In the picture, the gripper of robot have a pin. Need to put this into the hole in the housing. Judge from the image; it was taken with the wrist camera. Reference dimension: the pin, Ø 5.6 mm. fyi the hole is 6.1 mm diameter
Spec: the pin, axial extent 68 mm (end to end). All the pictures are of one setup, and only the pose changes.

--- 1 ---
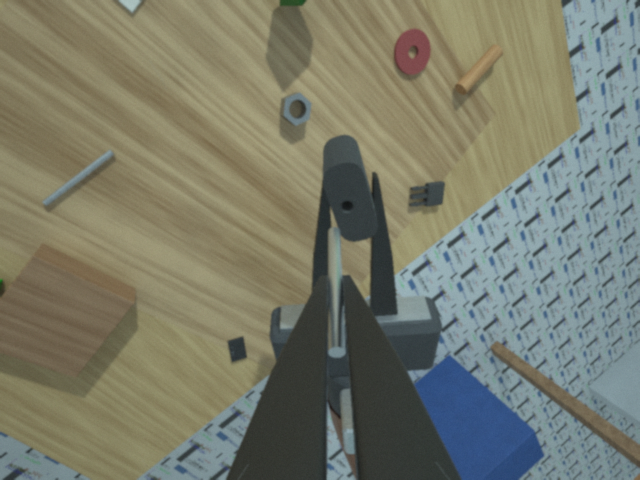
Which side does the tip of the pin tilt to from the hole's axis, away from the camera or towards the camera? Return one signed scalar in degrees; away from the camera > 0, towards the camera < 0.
-3
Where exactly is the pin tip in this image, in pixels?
[334, 231]
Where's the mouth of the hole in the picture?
[347, 206]
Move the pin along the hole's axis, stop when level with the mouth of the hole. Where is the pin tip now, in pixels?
[333, 212]
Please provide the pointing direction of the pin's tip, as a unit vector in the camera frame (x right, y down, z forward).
[0.02, -0.60, 0.80]

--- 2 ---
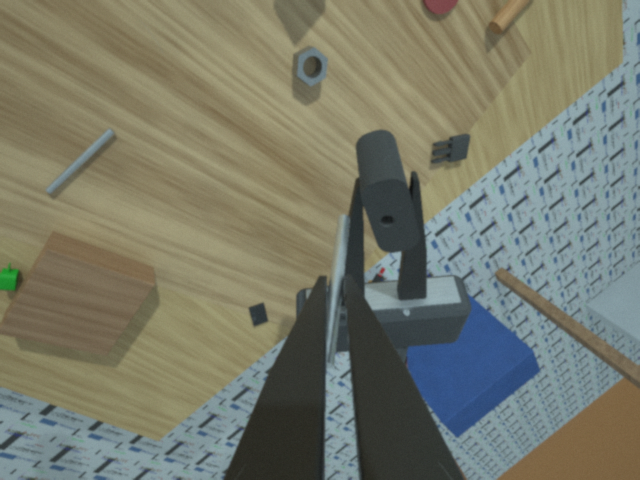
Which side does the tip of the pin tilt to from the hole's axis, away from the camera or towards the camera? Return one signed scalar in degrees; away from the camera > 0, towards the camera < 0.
-6
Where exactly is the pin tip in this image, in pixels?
[343, 218]
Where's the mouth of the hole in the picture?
[387, 221]
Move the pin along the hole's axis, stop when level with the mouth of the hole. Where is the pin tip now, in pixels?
[343, 217]
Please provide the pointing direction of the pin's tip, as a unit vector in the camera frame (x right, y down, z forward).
[0.13, -0.78, 0.61]

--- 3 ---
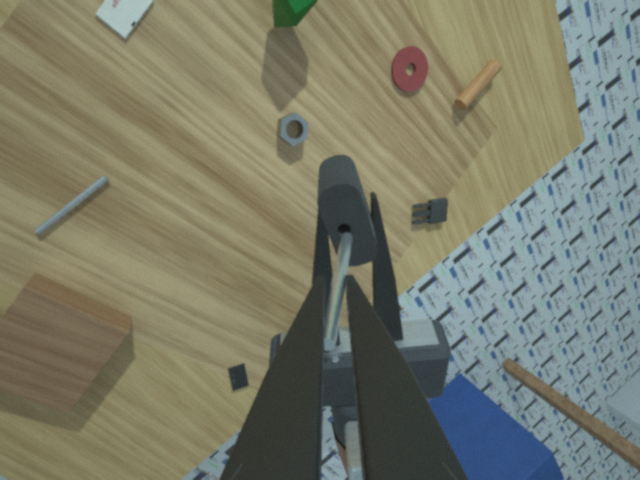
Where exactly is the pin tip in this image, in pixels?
[346, 237]
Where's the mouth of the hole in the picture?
[344, 230]
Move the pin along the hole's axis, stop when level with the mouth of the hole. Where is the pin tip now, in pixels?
[346, 234]
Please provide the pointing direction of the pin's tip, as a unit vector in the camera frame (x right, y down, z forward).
[0.15, -0.51, 0.84]

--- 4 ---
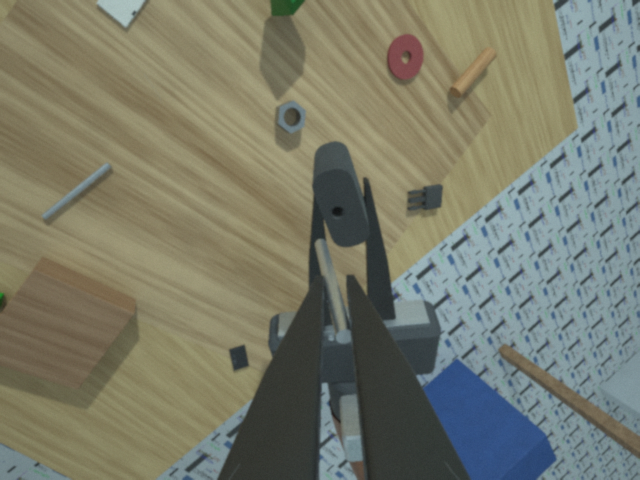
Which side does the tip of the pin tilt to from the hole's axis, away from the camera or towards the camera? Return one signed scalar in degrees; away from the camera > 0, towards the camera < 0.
7
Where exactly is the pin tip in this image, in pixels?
[320, 244]
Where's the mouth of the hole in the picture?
[337, 212]
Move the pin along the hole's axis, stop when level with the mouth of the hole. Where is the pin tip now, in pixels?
[321, 225]
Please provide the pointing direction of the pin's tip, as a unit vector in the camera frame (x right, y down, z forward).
[-0.11, -0.43, 0.90]

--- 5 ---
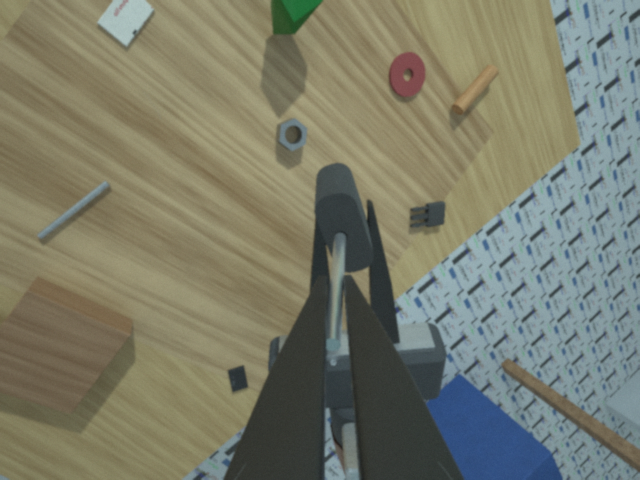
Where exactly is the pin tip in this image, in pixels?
[340, 237]
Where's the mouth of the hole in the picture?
[340, 237]
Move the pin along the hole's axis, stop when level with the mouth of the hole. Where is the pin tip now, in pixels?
[339, 232]
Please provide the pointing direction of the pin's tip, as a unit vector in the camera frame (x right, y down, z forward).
[0.08, -0.52, 0.85]

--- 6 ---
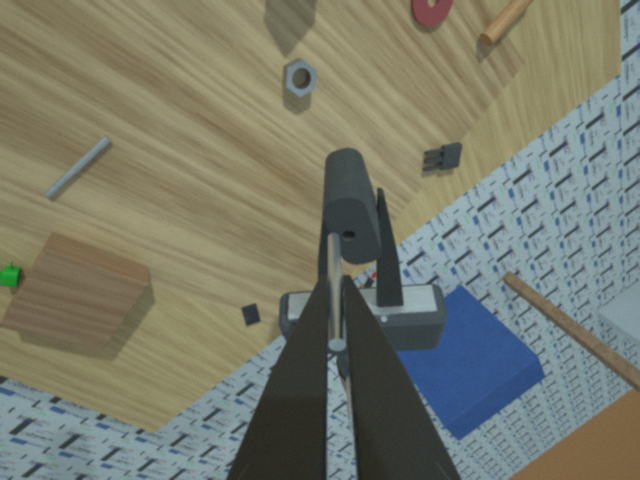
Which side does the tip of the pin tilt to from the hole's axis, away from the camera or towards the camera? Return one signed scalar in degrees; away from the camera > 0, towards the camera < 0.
14
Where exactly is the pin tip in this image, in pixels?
[333, 238]
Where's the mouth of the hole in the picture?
[348, 235]
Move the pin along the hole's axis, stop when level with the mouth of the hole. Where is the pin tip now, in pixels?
[333, 232]
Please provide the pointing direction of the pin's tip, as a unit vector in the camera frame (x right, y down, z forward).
[0.01, -0.51, 0.86]
